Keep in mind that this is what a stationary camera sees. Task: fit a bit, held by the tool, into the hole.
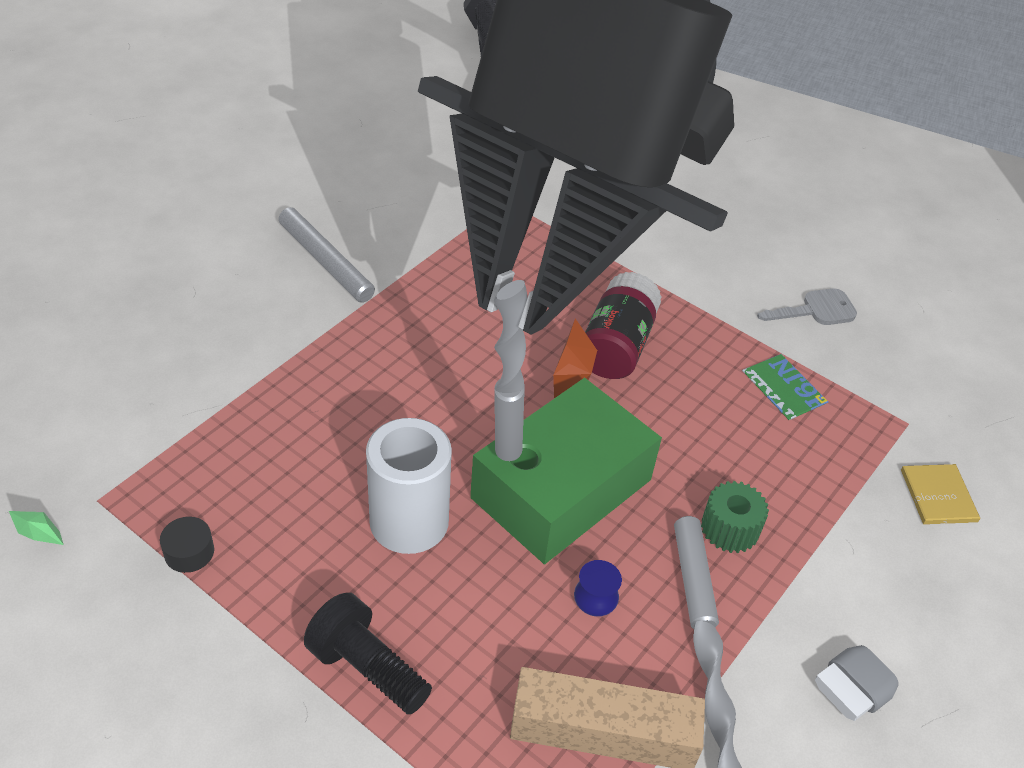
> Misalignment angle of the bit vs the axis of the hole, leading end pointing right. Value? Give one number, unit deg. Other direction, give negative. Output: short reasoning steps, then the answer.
Leading end at (508, 450)
50 mm back along its center line: (509, 395)
If it were straight, that would be at (515, 378)
The difference has a component of 4.4 px left
At about 2.31 px/mm, that's 4.4 / 2.31 = 1.9 mm
Its top leans asin(1.9 / 50) = 2° that way, so its leading end points right
Answer: 2
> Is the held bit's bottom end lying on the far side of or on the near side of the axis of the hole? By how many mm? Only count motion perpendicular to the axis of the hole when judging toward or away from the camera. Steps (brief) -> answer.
Leading end at (508, 450), hole at (525, 456)
Gap along the axis ≈ 6.7 mm
Pushed straight in, it lands at (507, 459)
Its miss has a component of 4.5 px to the near side
Scale that way ≈ 1.65 px/mm
Offset = 4.5 / 1.65 = 2.7 mm
Answer: near side, 2.7 mm
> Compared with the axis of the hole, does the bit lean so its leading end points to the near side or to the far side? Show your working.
Leading end at (508, 450)
50 mm back along its center line: (509, 395)
If it were straight, that would be at (515, 378)
The difference has a component of 16.8 px to the near side
At about 1.7 px/mm, that's 16.8 / 1.7 = 9.9 mm
Its top leans asin(9.9 / 50) = 11° that way, so its leading end points to the far side
Answer: far side
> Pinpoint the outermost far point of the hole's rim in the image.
(526, 446)
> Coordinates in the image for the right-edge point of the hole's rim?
(538, 458)
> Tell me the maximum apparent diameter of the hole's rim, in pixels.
27 px
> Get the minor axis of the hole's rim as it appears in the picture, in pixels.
21 px
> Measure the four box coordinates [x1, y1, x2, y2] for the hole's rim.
[511, 446, 538, 467]
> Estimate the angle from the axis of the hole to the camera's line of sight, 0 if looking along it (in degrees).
39°
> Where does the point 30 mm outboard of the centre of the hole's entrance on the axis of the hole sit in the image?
(529, 415)
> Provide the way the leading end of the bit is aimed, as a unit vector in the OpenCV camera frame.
[0.00, 0.52, 0.86]
